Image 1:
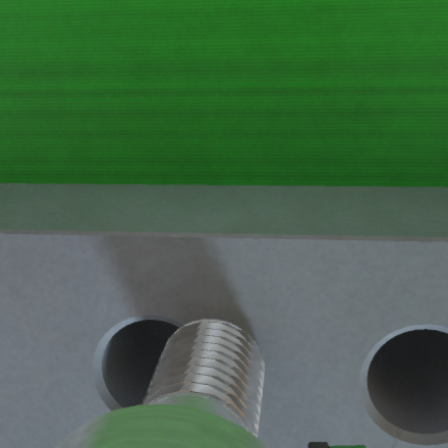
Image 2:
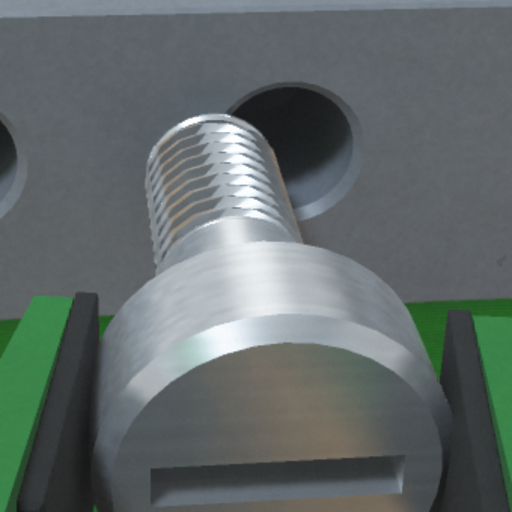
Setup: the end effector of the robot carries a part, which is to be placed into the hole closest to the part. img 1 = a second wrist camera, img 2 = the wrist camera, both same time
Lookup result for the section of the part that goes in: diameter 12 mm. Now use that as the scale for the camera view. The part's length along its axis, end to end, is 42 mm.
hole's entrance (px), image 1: x=152, y=373
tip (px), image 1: x=212, y=365
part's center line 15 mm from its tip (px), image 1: x=196, y=430
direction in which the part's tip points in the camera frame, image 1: [0.17, -0.21, 0.96]
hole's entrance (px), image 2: x=286, y=154
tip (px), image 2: x=210, y=170
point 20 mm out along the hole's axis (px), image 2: x=326, y=269
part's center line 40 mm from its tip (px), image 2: x=273, y=458
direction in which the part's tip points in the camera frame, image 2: [-0.10, -0.46, 0.88]
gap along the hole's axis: 0.1 mm
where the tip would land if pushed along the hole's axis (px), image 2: x=210, y=169
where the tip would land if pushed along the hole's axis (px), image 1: x=212, y=365

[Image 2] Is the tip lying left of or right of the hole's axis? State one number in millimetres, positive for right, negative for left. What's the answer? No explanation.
-7.0

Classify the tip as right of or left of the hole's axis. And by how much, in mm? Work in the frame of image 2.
left, 7.0 mm
